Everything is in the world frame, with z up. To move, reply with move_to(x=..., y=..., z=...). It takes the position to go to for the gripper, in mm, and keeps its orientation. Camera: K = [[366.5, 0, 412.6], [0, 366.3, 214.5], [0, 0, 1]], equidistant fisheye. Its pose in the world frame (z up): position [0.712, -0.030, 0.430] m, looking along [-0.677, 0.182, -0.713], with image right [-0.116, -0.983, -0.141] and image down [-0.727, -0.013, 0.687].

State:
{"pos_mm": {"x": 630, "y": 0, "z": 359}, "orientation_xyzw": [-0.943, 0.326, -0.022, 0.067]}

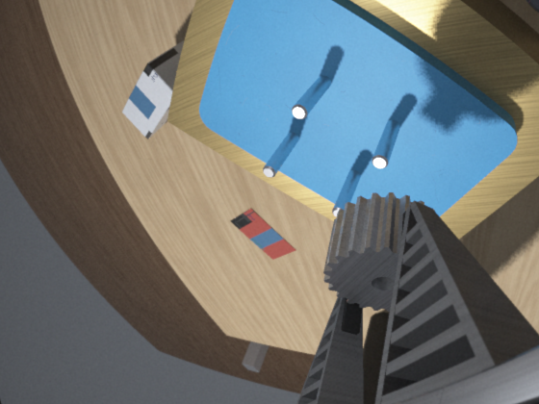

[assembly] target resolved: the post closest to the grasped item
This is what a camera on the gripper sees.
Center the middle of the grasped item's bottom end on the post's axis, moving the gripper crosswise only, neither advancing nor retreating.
move_to(x=628, y=12, z=359)

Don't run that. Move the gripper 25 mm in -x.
move_to(x=605, y=0, z=359)

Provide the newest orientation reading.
[-0.943, 0.326, -0.022, 0.067]
